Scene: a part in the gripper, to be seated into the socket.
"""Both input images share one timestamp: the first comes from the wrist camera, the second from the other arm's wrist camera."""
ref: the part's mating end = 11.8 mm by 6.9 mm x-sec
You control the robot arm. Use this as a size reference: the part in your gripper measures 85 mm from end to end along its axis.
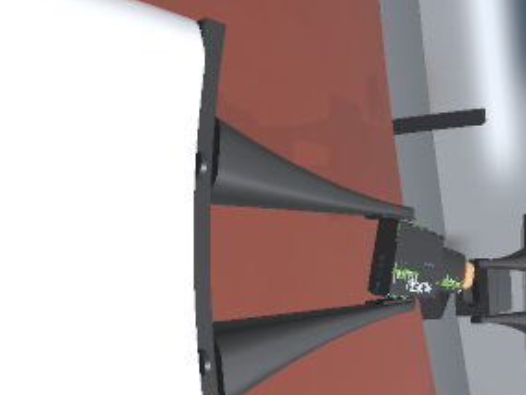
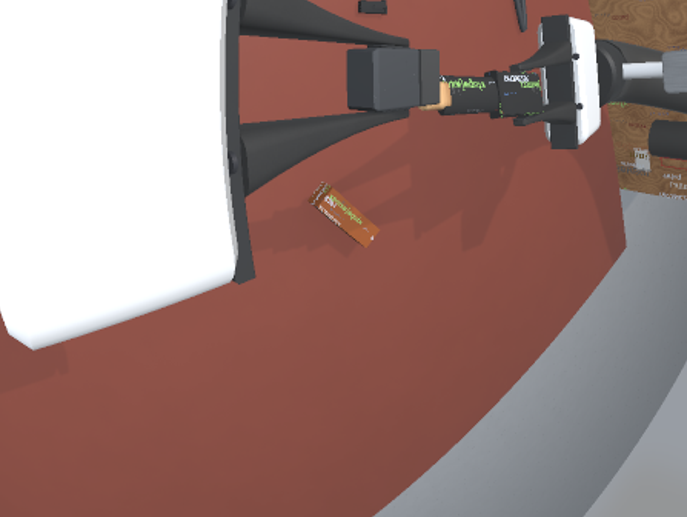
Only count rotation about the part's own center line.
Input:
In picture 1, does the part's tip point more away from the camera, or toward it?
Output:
Away
